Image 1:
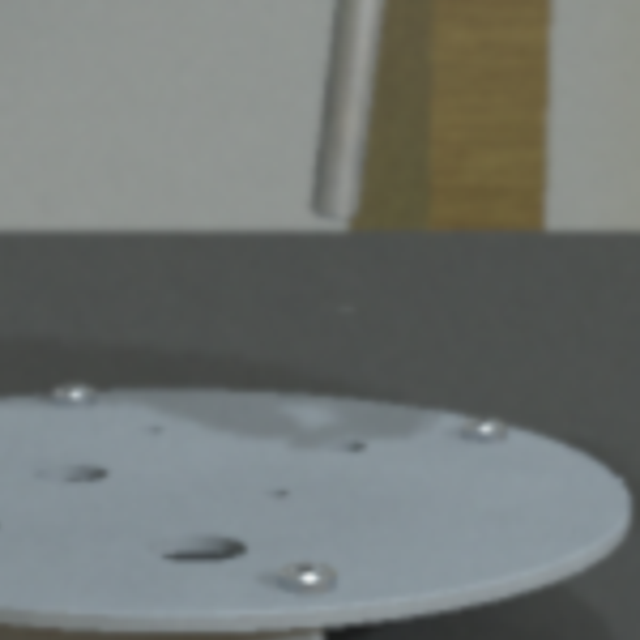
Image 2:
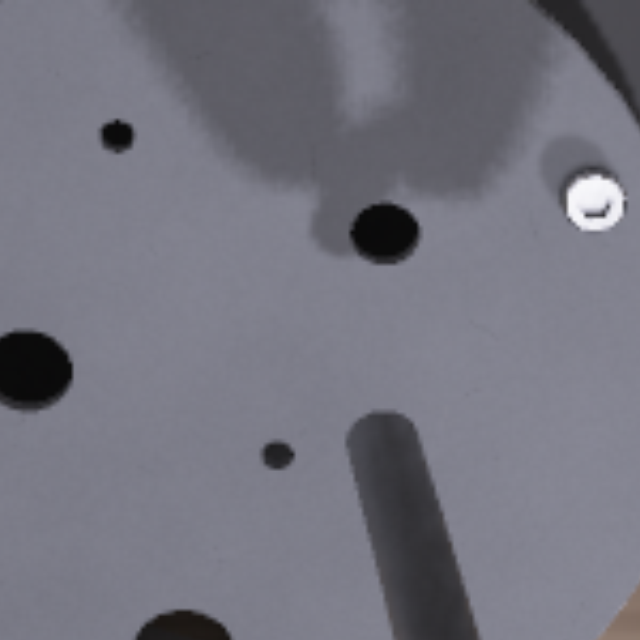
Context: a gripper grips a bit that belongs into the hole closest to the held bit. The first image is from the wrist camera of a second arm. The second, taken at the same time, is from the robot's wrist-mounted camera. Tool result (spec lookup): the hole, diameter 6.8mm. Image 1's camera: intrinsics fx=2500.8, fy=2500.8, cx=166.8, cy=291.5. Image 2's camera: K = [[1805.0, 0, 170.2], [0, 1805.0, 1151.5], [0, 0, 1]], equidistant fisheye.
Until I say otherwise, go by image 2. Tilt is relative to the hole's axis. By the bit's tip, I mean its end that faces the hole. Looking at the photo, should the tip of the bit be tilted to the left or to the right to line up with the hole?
To the right.

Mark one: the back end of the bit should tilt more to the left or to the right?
left

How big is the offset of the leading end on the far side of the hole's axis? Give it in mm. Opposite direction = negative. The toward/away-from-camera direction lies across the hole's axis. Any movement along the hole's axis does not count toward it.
5.8

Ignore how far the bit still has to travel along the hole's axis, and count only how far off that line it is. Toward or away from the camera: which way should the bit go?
Toward the camera

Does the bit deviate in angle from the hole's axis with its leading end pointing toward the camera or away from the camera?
Toward

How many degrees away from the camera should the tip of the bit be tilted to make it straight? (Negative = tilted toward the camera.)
6°

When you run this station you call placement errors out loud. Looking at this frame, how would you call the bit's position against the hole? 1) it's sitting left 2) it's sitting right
1

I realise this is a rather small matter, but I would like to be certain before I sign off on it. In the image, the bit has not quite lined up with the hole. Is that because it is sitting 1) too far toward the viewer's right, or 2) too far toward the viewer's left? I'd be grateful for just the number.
2

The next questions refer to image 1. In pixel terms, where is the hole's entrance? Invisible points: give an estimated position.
(341, 446)

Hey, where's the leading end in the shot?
(332, 215)

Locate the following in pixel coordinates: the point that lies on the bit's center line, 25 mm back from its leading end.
(355, 26)

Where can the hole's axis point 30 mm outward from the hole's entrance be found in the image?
(344, 226)

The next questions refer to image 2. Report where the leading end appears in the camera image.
(381, 437)

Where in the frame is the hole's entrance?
(385, 234)

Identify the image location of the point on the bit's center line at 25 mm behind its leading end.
(431, 618)

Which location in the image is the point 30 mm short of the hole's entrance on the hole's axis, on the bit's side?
(406, 361)

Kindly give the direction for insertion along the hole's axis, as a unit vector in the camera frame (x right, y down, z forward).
[0.04, -0.77, 0.64]

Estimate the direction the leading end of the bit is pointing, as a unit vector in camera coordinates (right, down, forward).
[-0.07, -0.82, 0.56]

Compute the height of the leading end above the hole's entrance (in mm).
32.4 mm

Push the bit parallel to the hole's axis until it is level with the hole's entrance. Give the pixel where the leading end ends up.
(362, 290)

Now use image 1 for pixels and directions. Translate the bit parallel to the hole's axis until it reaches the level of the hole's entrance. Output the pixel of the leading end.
(329, 457)
